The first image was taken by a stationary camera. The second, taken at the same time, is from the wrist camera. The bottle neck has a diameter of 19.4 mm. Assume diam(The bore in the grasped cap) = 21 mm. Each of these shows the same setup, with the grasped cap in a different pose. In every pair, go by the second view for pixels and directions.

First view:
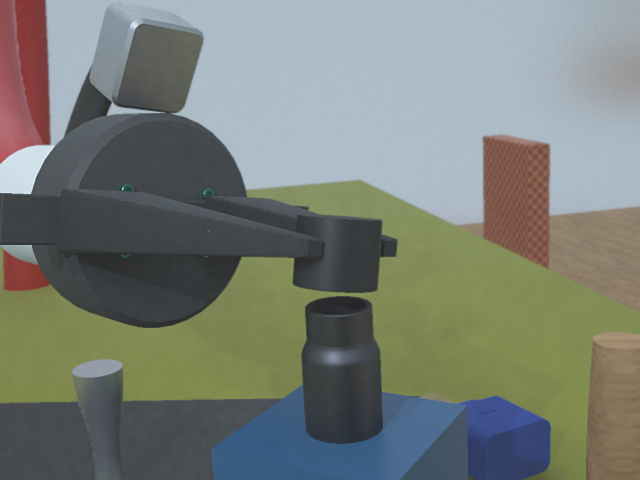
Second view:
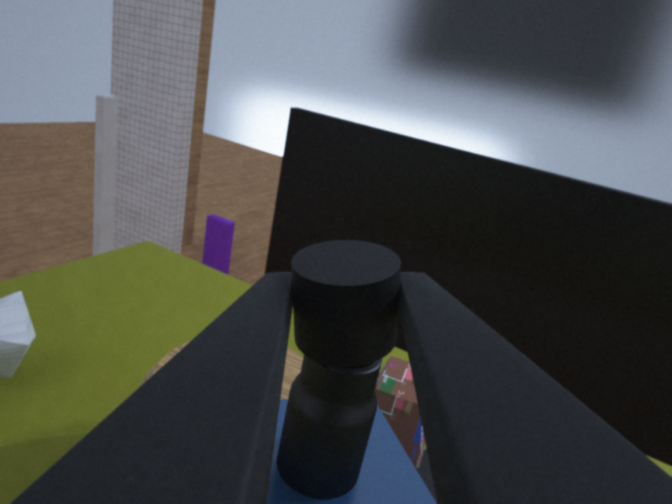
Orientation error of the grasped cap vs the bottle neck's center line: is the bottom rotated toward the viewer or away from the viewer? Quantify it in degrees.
away, 4°
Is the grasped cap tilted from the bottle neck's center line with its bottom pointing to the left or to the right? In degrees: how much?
right, 11°
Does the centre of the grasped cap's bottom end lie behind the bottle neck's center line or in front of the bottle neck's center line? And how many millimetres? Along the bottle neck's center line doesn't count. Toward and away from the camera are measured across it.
in front, 2 mm
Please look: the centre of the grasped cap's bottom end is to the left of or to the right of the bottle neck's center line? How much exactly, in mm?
left, 1 mm

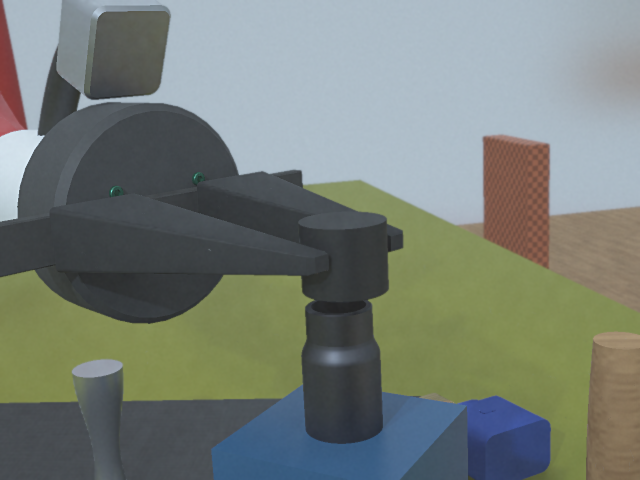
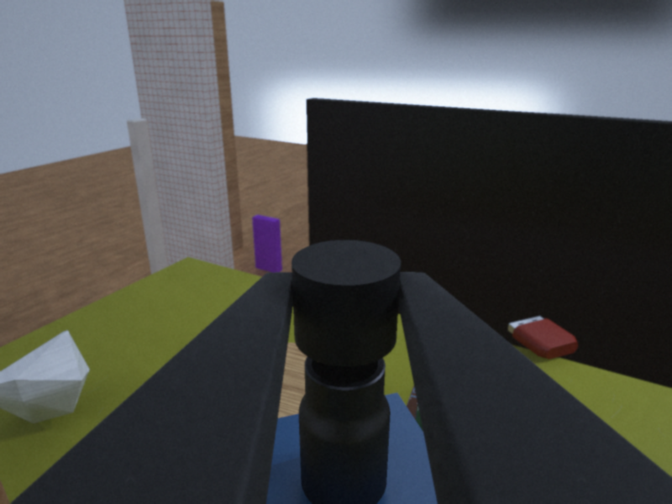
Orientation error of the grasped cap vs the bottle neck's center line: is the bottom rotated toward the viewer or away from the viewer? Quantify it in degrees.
0°
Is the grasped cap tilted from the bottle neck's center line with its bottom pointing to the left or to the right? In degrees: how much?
0°
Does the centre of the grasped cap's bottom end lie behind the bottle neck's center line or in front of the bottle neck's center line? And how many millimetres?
behind, 3 mm
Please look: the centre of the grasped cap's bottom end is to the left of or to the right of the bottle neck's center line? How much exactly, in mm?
0 mm

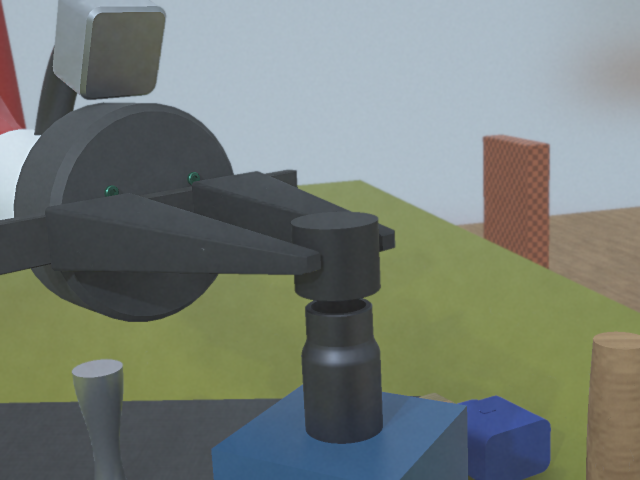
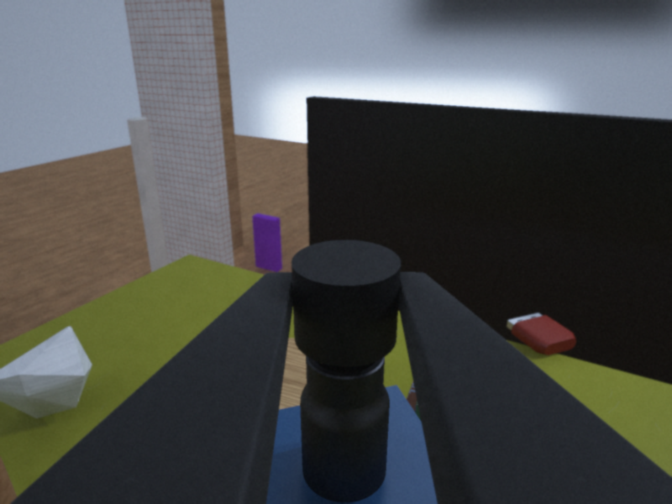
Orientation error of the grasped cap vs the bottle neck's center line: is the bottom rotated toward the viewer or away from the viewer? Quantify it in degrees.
0°
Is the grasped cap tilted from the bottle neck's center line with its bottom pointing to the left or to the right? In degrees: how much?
0°
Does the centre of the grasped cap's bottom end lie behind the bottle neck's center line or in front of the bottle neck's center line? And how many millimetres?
0 mm
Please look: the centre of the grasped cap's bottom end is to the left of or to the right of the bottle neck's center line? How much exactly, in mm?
0 mm

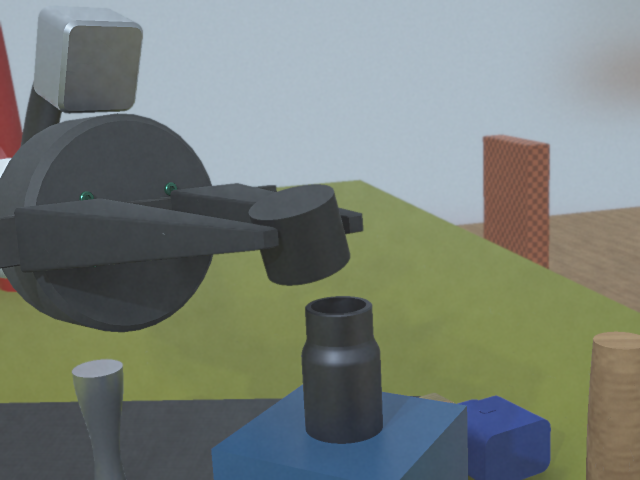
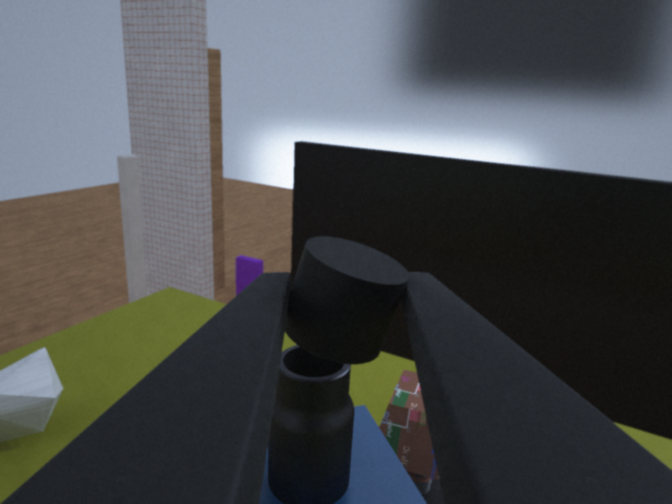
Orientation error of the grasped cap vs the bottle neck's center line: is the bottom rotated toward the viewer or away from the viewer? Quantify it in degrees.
away, 1°
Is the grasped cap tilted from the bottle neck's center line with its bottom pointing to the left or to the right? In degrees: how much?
left, 15°
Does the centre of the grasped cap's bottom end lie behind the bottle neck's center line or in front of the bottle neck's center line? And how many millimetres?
in front, 7 mm
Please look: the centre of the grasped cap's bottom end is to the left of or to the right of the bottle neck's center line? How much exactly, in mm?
right, 4 mm
